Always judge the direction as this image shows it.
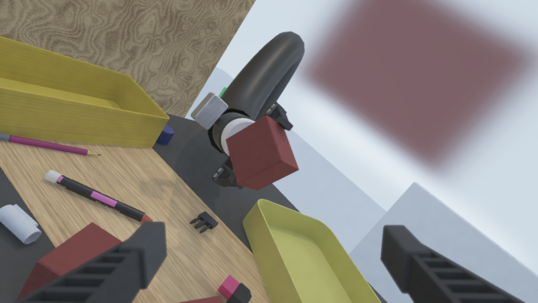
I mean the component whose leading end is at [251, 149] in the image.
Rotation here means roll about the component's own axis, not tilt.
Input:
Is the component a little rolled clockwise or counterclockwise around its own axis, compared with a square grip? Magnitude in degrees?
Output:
Clockwise, 30.4°
